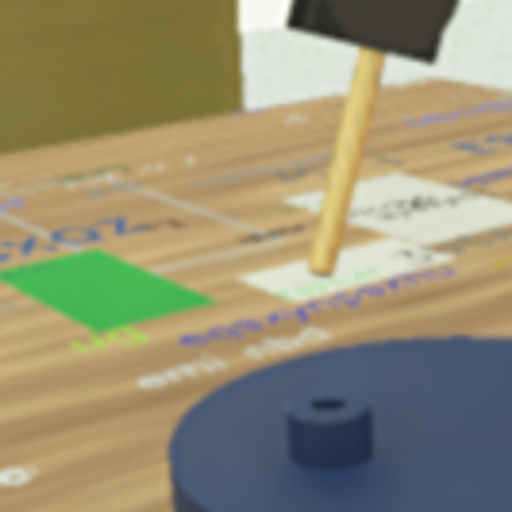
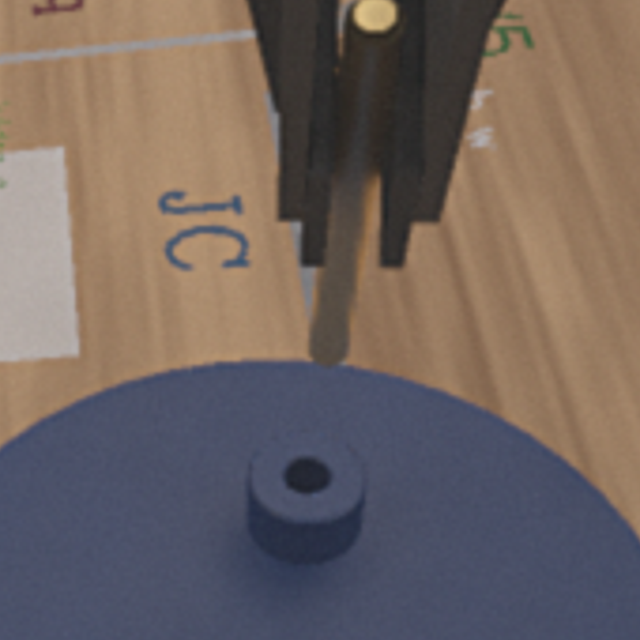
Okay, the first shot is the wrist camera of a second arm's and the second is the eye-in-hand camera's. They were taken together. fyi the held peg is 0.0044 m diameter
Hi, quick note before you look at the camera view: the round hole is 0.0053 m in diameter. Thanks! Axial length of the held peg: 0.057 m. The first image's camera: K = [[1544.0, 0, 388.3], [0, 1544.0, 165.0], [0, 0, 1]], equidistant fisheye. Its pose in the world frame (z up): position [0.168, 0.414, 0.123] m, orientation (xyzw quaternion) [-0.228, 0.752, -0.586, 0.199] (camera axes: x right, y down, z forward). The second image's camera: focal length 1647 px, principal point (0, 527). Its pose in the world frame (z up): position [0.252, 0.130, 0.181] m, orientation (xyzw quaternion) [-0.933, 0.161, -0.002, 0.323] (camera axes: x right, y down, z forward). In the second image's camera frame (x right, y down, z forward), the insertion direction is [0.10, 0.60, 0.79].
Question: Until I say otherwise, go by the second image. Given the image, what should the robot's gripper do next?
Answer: Tilt the held peg's upper end 18° to the far side, pivoting on its tip. Move the held peg 1.2 mm left. Then guide it straight in.
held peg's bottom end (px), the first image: (319, 275)
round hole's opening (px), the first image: (328, 403)
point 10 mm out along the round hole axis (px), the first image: (325, 343)
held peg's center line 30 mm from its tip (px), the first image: (365, 84)
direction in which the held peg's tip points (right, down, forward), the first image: [-0.23, 0.97, 0.07]
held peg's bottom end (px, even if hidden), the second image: (327, 350)
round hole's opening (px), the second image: (307, 474)
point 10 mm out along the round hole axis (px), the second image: (311, 417)
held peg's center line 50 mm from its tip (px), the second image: (367, 72)
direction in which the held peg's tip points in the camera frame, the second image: [0.13, 0.32, 0.94]
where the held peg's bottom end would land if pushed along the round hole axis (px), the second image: (317, 475)
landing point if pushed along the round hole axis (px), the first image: (325, 401)
